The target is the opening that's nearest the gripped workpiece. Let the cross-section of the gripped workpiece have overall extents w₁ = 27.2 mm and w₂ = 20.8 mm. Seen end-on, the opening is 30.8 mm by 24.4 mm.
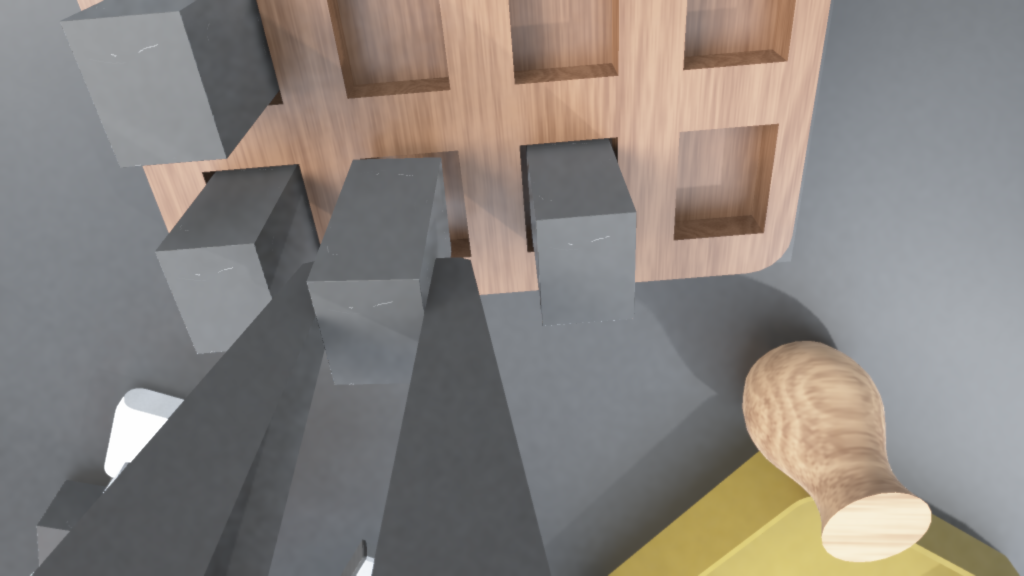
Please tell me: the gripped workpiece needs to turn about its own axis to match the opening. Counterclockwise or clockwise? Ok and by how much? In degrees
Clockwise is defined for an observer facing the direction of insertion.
Counterclockwise, 2 degrees
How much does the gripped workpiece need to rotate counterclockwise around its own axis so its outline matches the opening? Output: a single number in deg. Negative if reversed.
2
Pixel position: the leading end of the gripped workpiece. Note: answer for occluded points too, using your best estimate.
[404, 207]
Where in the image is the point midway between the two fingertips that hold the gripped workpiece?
[389, 265]
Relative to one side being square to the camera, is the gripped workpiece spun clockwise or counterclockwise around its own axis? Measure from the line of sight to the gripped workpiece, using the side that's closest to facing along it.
Counterclockwise
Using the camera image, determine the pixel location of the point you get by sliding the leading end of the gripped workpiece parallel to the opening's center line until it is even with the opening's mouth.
[407, 193]
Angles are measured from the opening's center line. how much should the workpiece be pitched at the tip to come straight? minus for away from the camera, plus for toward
-5°
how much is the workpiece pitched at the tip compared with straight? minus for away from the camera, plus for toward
+5°
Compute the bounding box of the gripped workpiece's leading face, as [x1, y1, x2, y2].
[352, 157, 451, 253]
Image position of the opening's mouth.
[418, 210]
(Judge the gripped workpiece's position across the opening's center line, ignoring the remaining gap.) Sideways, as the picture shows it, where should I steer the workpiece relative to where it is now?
Further right
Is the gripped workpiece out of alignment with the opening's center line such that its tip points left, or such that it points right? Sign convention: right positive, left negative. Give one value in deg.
1
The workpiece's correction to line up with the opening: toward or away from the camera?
Away
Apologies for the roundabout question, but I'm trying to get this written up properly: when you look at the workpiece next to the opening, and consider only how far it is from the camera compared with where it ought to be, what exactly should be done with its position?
Move it farther from the camera
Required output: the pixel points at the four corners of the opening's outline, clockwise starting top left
[359, 158], [458, 150], [471, 257], [382, 264]
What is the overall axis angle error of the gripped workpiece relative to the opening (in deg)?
6 degrees
